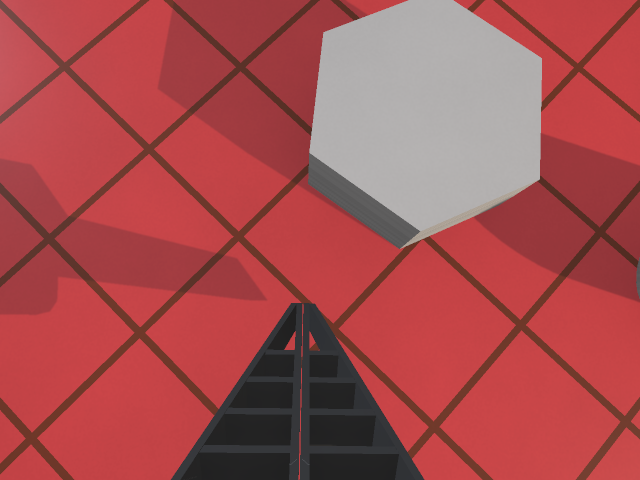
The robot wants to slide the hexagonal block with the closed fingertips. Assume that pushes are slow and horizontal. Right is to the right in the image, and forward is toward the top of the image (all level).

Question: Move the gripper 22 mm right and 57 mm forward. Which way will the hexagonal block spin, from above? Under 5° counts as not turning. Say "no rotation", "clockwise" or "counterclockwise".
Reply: clockwise
